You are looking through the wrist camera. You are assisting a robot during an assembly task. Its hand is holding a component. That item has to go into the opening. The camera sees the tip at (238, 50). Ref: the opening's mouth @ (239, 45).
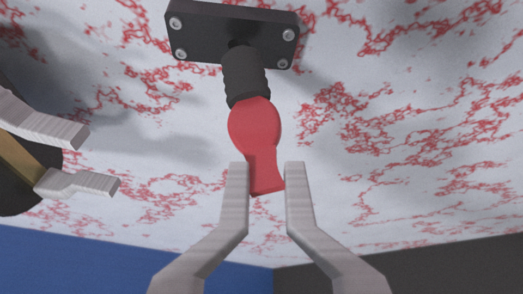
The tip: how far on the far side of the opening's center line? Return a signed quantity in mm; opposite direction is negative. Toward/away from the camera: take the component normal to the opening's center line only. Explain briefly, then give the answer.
Tip at (238, 50), opening at (239, 45)
Gap along the axis ≈ 6.4 mm
Pushed straight in, it lands at (239, 42)
Its miss has a component of 3.0 px to the near side
Scale that way ≈ 1.65 px/mm
Offset = 3.0 / 1.65 = 1.8 mm
=> -1.8
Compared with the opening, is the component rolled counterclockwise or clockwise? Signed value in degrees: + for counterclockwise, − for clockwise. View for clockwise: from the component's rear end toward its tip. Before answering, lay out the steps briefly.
Across its tip, its midline runs from (229, 53) to (248, 47)
Matched to the opening, that would run from (229, 50) to (248, 50)
So it's rolled about 17° counterclockwise
=> 17
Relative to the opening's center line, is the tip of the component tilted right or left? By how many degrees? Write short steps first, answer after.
Tip at (238, 50)
50 mm back along its center line: (254, 125)
If it were straight, that would be at (232, 126)
The difference has a component of 21.8 px right
At about 2.44 px/mm, that's 21.8 / 2.44 = 8.9 mm
Its rear end leans asin(8.9 / 50) = 10° that way, so its tip points left
=> left, 10°
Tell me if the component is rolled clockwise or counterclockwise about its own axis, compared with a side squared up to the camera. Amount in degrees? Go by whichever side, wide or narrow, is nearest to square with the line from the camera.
counterclockwise, 4°
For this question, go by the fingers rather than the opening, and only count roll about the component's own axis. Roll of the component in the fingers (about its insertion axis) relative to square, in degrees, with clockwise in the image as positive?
-9°
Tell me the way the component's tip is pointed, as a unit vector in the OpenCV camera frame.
[-0.18, -0.82, 0.54]
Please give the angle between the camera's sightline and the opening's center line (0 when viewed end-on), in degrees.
35°
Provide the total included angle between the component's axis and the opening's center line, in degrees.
10°
